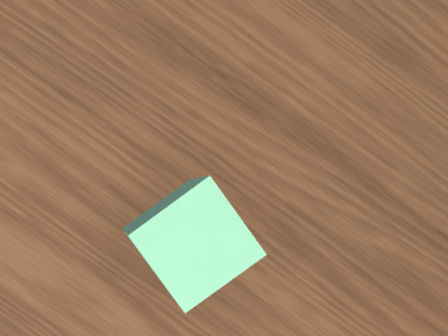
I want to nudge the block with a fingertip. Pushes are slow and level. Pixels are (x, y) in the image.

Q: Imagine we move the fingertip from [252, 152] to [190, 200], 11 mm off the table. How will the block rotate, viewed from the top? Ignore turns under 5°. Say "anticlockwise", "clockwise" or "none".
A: anticlockwise
